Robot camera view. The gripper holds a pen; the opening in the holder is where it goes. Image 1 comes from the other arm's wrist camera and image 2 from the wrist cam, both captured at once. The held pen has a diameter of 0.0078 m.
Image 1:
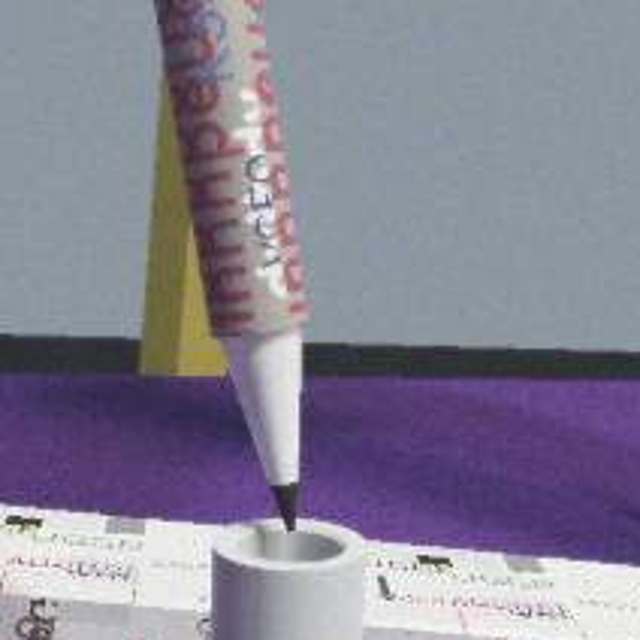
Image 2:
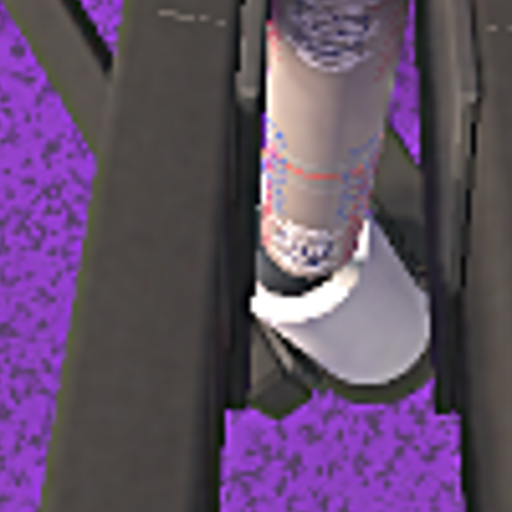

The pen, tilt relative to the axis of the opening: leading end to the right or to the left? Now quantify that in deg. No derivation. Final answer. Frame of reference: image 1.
11° right
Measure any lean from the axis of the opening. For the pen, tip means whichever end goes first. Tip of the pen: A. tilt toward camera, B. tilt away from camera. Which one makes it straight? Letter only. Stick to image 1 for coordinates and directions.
B
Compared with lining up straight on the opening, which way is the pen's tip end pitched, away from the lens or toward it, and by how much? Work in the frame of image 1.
Toward the lens, 6°
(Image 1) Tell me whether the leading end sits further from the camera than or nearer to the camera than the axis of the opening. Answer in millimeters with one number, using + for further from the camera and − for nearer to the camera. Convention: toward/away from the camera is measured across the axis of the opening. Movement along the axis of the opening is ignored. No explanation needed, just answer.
2.5
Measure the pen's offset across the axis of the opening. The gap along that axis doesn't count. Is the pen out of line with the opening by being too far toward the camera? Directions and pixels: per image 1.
No
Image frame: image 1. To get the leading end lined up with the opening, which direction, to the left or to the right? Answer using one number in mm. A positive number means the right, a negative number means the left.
0.0
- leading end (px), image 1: (291, 530)
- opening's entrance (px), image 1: (290, 543)
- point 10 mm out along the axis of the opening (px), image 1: (294, 420)
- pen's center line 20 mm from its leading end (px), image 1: (251, 281)
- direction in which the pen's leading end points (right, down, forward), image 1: [0.14, 0.95, 0.29]
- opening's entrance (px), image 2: (293, 243)
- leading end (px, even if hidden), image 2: (307, 268)
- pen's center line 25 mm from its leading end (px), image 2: (315, 201)
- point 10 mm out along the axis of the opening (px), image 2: (269, 219)
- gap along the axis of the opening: 0.2 mm
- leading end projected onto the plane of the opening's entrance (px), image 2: (307, 269)
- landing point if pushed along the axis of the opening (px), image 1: (290, 533)
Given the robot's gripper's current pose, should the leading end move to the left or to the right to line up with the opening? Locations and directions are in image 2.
left
